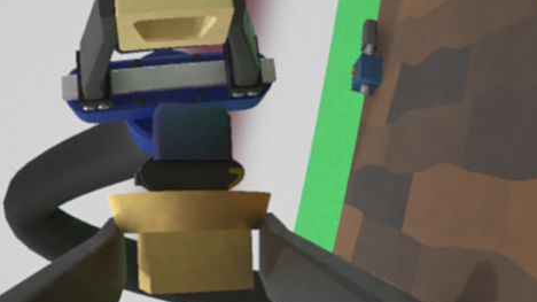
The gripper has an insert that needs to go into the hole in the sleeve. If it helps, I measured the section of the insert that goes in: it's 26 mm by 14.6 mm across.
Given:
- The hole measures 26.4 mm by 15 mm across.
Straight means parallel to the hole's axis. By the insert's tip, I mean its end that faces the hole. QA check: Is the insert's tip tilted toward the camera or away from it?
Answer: The tip is tilted 6° toward the camera.
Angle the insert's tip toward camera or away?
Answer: away
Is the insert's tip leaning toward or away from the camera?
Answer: It's leaning toward the camera.
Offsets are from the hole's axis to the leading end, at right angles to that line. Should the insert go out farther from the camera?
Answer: No
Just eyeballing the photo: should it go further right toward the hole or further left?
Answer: It should go further left.
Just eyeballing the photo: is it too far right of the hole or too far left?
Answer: It's too far right.
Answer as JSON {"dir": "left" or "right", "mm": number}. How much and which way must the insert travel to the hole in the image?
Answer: {"dir": "left", "mm": 1.9}
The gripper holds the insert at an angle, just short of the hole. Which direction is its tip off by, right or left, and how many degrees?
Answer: Right, 5 degrees
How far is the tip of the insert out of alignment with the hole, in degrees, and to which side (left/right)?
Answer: 5 degrees, right
